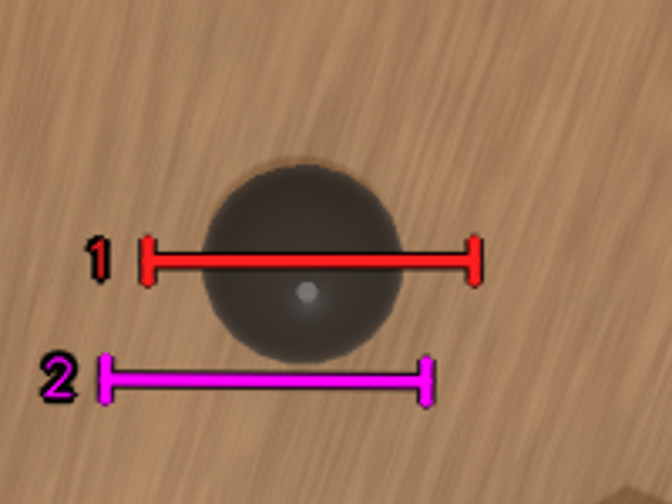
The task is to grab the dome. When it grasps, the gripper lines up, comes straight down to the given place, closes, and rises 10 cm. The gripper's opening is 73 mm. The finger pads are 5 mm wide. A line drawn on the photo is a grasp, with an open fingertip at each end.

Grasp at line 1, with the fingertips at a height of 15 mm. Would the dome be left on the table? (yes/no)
yes
